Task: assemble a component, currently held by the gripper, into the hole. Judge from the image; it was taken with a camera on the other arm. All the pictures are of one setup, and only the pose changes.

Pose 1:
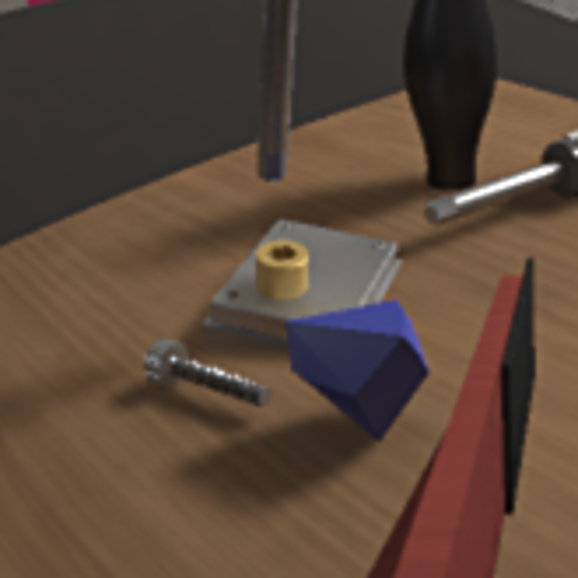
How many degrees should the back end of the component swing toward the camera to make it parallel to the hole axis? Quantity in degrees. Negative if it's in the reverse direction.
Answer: 0
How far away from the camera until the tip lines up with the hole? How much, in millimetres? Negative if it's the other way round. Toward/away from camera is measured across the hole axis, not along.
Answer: -1.6
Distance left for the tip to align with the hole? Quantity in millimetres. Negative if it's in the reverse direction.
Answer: -3.8
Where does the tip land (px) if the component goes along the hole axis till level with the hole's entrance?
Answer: (270, 250)

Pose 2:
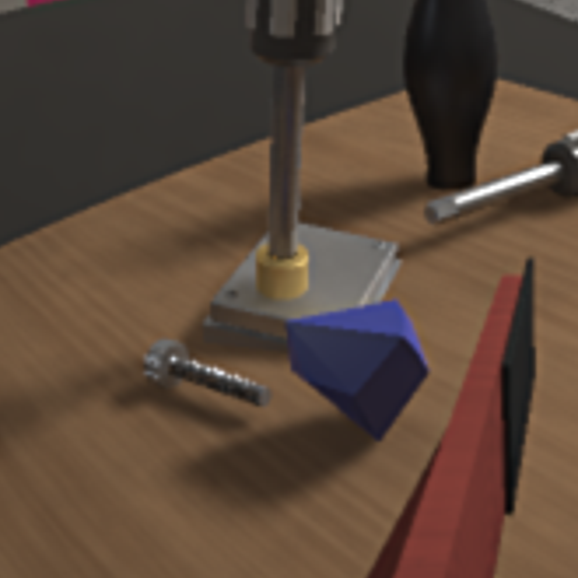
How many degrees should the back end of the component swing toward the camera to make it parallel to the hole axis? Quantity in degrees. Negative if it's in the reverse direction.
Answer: 0
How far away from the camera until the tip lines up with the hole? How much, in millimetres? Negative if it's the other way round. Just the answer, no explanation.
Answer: 0.1
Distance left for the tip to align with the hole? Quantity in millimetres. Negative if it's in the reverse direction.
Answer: 0.0
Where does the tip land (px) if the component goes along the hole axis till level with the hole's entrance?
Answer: (282, 253)

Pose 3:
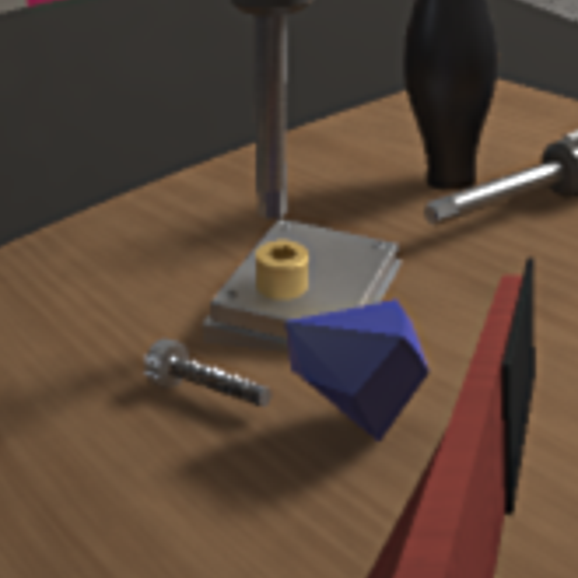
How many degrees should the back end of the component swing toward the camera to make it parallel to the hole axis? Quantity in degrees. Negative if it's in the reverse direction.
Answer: 1
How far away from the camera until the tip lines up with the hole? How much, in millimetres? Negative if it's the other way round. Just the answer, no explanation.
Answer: 0.9
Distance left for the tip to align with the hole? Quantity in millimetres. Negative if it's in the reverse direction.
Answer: -3.6
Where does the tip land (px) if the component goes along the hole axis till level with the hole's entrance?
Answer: (271, 254)

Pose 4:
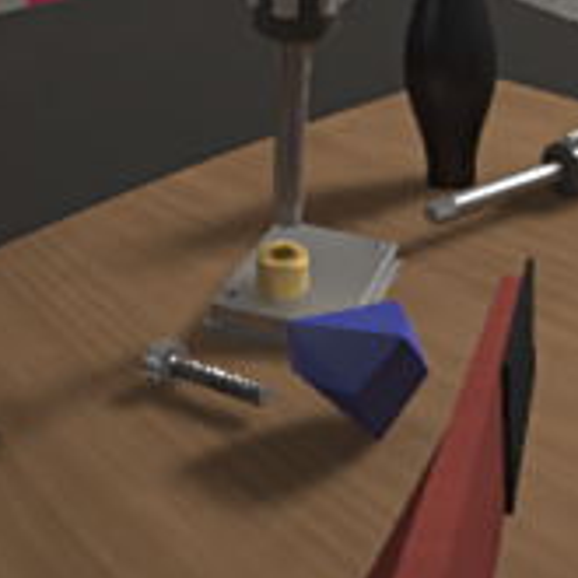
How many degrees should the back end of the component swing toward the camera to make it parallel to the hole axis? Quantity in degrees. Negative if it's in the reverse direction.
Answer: -7
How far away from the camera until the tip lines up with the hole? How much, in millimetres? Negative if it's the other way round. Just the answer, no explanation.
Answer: -4.2
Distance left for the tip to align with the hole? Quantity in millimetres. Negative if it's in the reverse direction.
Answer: 1.3
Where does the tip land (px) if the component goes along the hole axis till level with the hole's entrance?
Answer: (286, 246)

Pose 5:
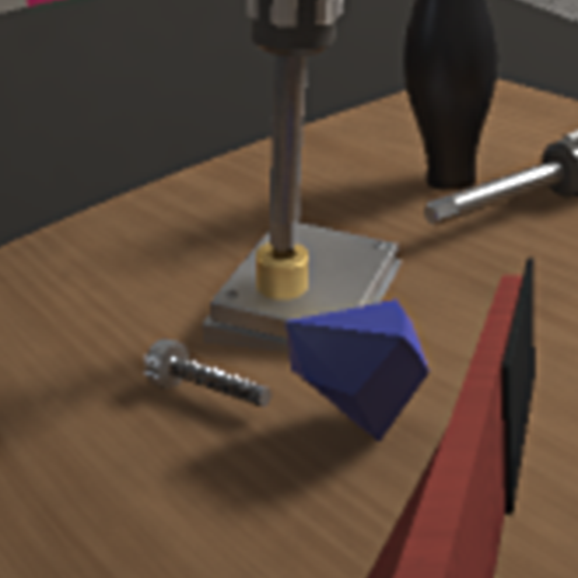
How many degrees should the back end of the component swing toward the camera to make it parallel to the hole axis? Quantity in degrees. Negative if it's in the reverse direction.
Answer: 0
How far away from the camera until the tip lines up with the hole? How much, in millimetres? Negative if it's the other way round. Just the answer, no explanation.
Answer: -0.2
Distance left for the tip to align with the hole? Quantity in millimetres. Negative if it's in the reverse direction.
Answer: 0.2
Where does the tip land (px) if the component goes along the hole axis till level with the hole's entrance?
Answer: (283, 252)

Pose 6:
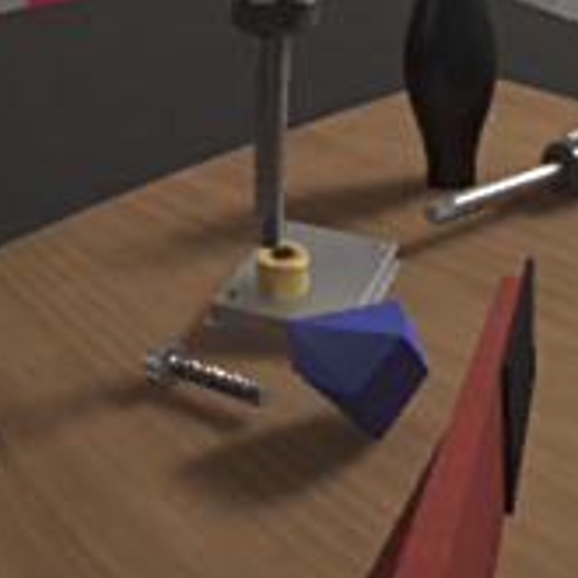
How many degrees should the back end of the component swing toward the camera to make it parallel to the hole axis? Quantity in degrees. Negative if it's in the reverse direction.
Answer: 4
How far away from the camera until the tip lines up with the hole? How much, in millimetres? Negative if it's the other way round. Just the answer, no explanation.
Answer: 11.4
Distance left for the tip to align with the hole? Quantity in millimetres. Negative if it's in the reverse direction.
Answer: -4.4
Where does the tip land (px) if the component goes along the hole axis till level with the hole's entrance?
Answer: (268, 271)

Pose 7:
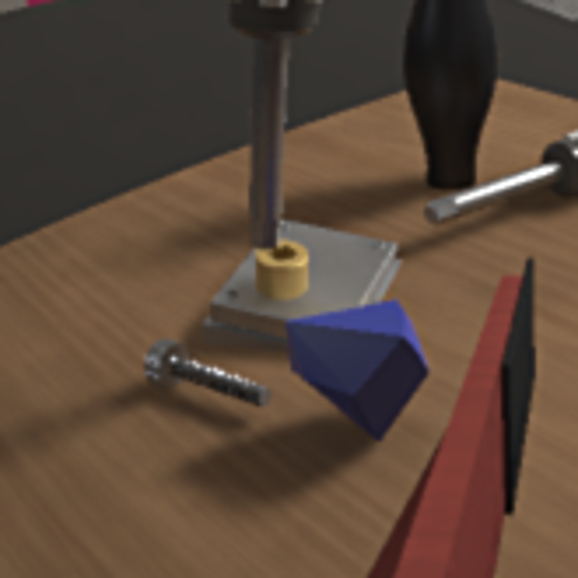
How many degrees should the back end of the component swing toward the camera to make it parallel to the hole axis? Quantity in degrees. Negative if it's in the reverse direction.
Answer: 0
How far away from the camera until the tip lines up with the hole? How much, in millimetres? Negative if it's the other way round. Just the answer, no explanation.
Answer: 16.9
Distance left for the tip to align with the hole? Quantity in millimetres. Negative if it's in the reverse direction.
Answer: -5.5
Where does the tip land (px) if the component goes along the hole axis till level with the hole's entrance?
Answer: (264, 281)

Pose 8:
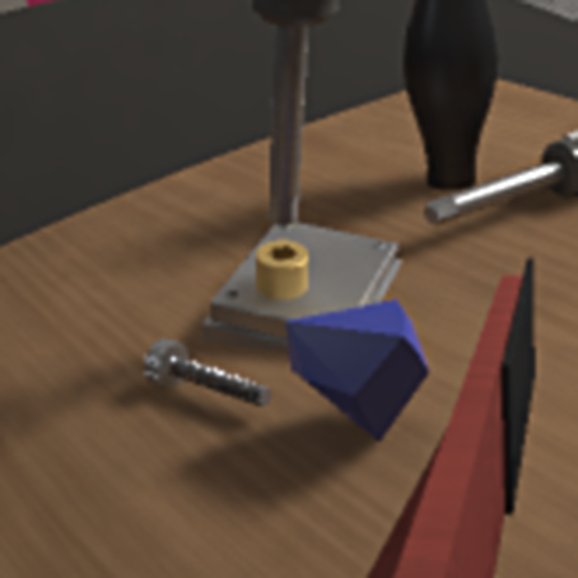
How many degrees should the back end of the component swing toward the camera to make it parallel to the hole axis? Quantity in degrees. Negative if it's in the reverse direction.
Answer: 0
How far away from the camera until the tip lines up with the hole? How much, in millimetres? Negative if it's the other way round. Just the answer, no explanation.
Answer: 0.0
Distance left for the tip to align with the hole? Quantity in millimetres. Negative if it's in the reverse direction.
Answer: 0.0
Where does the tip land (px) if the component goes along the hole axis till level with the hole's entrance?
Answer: (282, 253)
